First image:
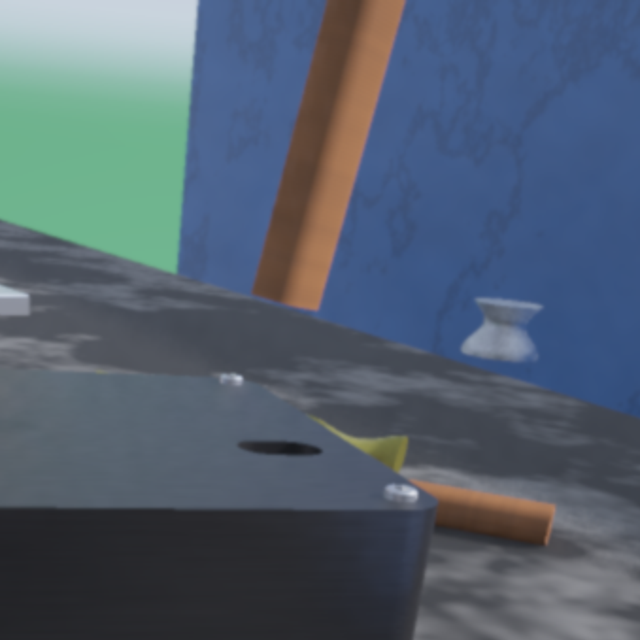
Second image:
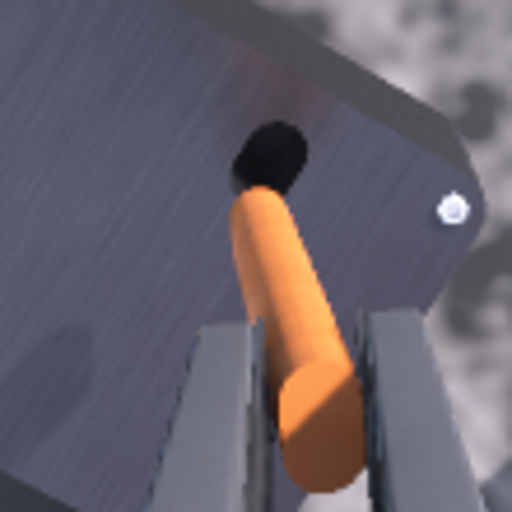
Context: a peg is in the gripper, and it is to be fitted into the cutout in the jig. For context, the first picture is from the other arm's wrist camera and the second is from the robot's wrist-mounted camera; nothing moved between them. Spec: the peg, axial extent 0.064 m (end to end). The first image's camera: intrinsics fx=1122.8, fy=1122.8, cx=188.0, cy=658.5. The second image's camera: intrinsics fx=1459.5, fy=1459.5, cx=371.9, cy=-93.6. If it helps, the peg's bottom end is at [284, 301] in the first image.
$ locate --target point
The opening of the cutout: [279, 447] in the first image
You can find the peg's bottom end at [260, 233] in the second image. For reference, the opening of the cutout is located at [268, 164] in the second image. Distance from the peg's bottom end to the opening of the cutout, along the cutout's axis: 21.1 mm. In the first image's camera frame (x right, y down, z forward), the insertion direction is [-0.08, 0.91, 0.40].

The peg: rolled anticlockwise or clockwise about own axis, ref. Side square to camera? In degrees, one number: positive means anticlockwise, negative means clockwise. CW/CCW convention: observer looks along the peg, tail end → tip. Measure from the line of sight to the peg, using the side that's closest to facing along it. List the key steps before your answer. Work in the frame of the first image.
Across its tip, its midline runs from [264, 295] to [305, 308]
Square to the camera, that would run from [259, 295] to [309, 308]
So it's rolled about 34° clockwise
Answer: -34
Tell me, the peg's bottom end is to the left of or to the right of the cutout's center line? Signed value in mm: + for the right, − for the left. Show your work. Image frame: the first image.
Tip at [284, 301], cutout at [279, 447]
Gap along the axis ≈ 21.1 mm
Pushed straight in, it lands at [267, 447]
Its miss has a component of 11.8 px to the left
Scale that way ≈ 6.65 px/mm
Offset = 11.8 / 6.65 = 1.8 mm
Answer: -1.8
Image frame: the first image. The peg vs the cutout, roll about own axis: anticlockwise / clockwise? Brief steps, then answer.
Across its tip, its midline runs from [264, 295] to [305, 308]
Matched to the cutout, that would run from [276, 298] to [293, 305]
So it's rolled about 35° anticlockwise
Answer: anticlockwise
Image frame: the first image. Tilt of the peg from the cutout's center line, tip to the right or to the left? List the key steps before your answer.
Tip at [284, 301]
30 mm back along its center line: [346, 72]
If it were straight, that would be at [311, 65]
The difference has a component of 35.6 px to the right
At about 7.57 px/mm, that's 35.6 / 7.57 = 4.7 mm
Its tail end leans asin(4.7 / 30) = 9° that way, so its tip points to the left
Answer: left
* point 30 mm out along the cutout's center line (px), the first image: [305, 236]
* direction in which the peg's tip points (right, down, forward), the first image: [-0.24, 0.90, 0.37]
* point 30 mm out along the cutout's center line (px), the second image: [267, 248]
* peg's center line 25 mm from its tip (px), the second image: [279, 291]
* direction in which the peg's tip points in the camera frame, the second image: [-0.16, -0.04, 0.99]
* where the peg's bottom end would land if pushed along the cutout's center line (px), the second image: [261, 175]
